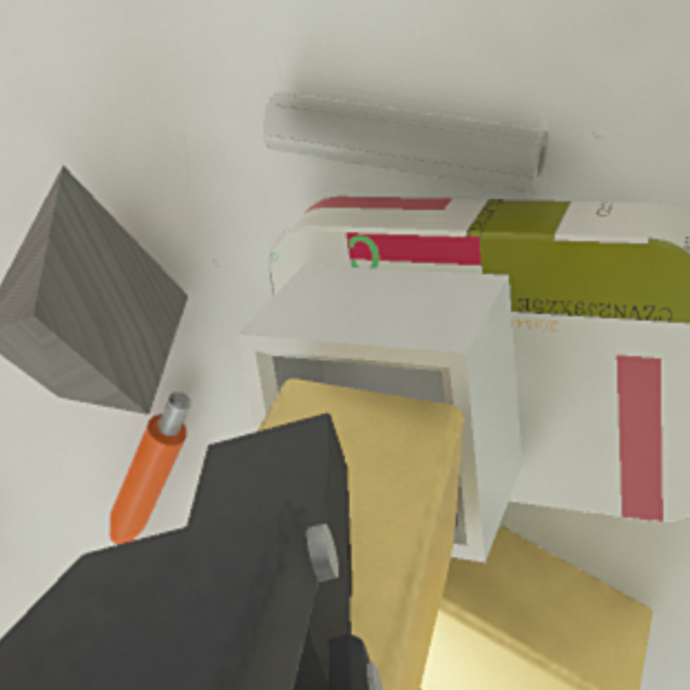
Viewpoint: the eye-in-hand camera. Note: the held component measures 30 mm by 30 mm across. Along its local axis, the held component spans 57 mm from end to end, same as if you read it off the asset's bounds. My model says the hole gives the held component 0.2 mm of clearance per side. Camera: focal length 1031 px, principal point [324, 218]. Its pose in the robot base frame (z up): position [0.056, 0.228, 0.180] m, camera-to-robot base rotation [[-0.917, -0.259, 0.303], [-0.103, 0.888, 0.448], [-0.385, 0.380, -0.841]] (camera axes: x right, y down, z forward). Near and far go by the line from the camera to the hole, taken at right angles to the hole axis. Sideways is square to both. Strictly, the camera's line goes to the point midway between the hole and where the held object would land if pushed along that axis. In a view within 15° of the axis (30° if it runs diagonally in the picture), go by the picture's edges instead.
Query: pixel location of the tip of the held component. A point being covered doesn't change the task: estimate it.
[368, 468]

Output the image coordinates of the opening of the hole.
[360, 447]

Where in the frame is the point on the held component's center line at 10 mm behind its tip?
[354, 506]

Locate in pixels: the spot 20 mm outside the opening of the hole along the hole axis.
[314, 521]

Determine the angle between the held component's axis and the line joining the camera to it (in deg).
38

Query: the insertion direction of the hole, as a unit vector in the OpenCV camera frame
[0.39, -0.38, 0.84]

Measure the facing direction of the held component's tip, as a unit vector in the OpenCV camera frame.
[0.26, -0.38, 0.89]

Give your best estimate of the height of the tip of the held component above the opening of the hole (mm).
3.4

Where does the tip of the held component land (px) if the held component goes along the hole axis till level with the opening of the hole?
[375, 456]

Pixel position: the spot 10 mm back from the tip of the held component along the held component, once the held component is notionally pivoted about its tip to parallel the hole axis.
[346, 505]

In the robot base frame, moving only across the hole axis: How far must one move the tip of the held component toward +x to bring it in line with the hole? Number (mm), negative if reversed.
2.8

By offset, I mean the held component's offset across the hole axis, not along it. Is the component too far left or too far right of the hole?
right

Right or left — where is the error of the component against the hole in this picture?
Right

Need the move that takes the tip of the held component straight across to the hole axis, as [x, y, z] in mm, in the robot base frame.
[2.8, -0.8, 0.0]

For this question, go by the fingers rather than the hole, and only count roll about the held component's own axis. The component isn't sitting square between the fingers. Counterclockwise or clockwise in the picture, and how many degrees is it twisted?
Clockwise, 19°

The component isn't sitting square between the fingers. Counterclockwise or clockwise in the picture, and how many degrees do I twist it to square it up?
Counterclockwise, 19°

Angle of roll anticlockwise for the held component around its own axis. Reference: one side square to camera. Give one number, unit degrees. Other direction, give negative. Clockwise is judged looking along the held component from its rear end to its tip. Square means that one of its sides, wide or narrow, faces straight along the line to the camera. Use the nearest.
15

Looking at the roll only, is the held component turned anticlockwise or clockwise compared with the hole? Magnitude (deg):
9° clockwise

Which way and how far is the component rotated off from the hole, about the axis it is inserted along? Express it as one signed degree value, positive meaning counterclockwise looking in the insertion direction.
-9°

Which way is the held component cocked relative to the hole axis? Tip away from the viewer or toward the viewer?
Away

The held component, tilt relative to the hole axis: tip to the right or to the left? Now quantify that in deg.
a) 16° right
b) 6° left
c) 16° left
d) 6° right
b

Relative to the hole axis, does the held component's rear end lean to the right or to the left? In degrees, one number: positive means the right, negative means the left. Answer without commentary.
6
